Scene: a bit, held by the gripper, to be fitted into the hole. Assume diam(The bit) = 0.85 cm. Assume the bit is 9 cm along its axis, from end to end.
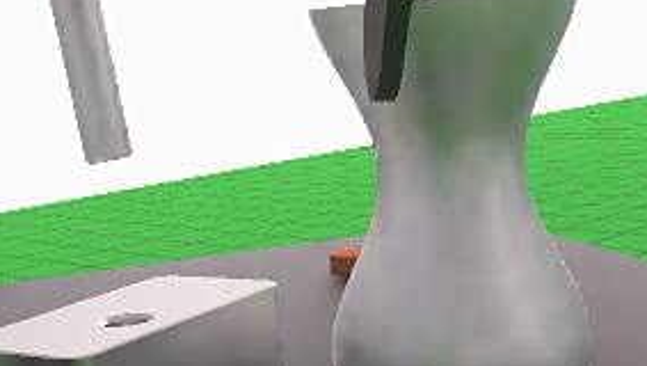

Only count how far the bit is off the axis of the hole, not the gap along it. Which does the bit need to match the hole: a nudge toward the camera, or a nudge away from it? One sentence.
It needs a nudge away from the camera.
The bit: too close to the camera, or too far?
Too close
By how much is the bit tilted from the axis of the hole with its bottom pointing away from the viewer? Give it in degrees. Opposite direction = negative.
-6
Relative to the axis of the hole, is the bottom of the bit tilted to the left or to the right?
Right
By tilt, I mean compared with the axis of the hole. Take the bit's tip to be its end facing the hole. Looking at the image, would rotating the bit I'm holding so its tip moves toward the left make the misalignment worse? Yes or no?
No
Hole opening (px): (126, 319)
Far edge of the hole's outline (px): (125, 314)
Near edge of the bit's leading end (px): (109, 160)
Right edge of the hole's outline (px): (149, 317)
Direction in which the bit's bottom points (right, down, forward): [0.20, 0.97, 0.14]
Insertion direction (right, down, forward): [0.09, 0.97, 0.24]
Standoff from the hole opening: 0.029 m
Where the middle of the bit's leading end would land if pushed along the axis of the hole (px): (129, 323)
